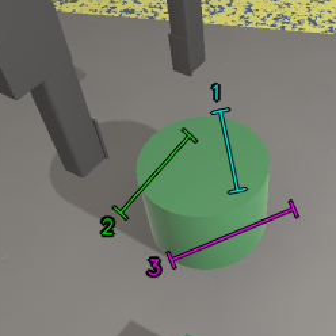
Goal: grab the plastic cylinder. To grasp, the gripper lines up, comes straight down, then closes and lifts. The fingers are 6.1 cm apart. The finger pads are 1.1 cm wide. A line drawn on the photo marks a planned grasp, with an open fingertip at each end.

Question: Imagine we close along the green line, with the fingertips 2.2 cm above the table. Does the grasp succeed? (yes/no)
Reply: no
